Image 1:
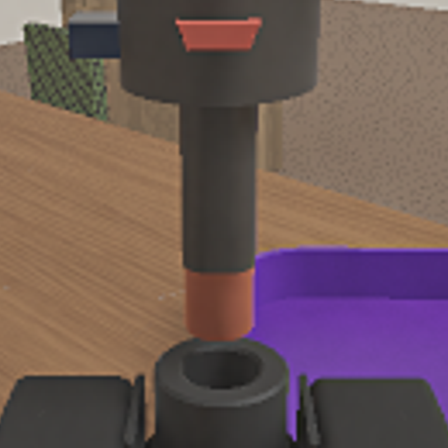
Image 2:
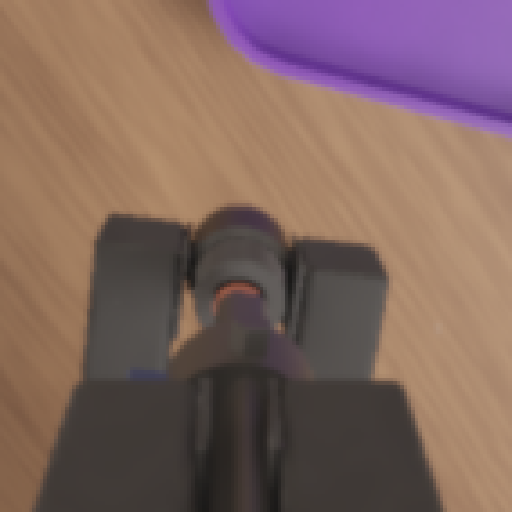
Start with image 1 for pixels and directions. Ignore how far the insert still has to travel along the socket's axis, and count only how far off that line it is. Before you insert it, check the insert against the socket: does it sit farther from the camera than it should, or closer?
Farther
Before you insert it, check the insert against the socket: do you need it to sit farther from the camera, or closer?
Closer
